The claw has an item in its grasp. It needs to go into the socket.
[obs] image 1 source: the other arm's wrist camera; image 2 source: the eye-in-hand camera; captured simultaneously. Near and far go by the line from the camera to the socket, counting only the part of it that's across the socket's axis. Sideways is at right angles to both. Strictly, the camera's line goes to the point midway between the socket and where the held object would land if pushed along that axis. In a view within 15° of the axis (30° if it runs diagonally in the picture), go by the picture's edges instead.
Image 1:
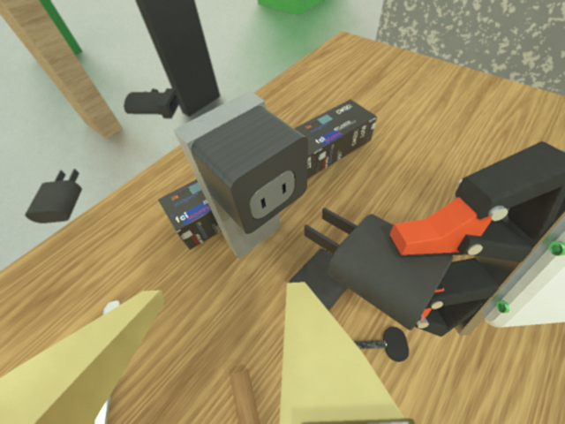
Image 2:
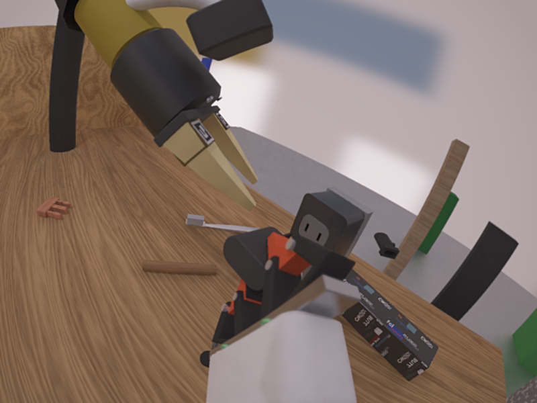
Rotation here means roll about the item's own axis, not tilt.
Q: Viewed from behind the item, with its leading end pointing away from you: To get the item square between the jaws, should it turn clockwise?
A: Yes
